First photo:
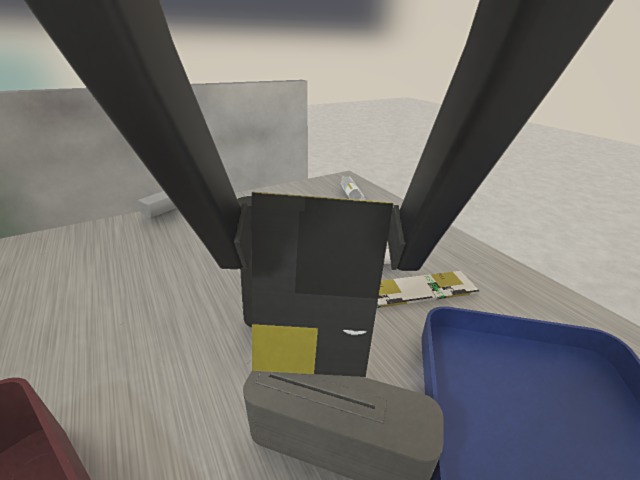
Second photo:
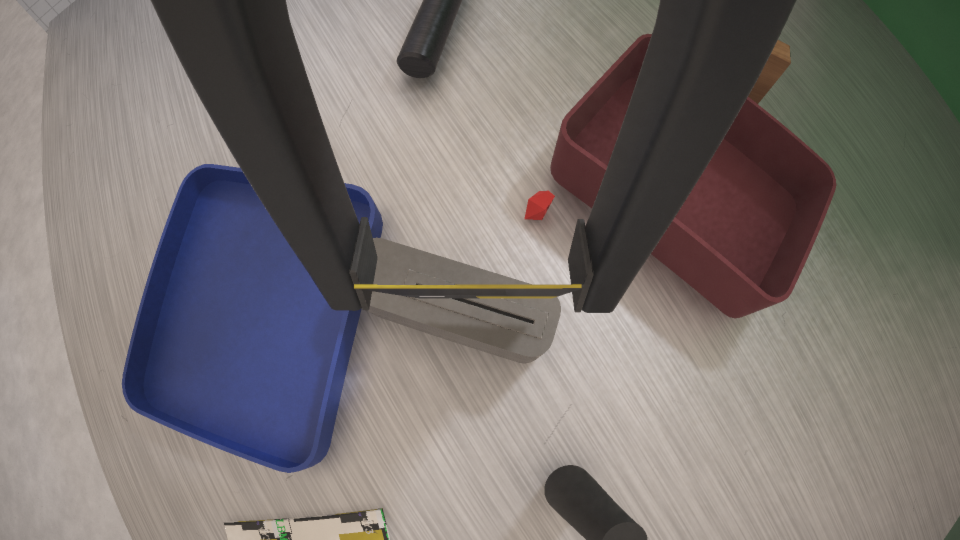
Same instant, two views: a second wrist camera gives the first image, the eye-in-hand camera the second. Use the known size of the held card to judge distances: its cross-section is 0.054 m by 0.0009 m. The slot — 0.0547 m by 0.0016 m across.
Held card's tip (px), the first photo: (309, 373)
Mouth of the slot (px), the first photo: (319, 390)
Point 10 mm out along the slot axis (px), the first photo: (320, 377)
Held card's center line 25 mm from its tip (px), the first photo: (312, 330)
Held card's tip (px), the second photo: (486, 297)
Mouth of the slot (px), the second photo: (473, 303)
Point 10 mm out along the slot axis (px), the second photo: (473, 298)
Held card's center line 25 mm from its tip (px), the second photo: (482, 295)
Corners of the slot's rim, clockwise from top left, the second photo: (417, 283), (532, 320), (531, 323), (416, 287)
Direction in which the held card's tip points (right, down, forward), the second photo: [0.06, 0.09, 0.99]
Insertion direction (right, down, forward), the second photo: [0.01, 0.27, 0.96]
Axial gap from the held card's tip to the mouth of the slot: 13 mm
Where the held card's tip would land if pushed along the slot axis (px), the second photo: (485, 303)
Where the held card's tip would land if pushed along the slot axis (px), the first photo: (309, 389)
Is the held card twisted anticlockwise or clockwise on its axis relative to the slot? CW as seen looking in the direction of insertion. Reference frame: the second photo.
Anticlockwise
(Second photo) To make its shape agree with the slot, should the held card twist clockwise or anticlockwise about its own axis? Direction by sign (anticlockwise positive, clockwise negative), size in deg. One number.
-17
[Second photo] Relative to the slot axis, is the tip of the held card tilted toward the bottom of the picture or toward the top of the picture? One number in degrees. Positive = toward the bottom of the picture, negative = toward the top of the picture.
-11
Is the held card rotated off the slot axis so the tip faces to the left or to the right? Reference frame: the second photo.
Right
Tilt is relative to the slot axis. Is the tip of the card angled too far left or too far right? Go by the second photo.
Too far right
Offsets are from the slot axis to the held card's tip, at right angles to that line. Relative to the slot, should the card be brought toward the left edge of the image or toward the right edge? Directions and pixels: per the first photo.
It should be brought toward the right edge.
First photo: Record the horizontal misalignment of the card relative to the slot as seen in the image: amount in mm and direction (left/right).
5 mm left
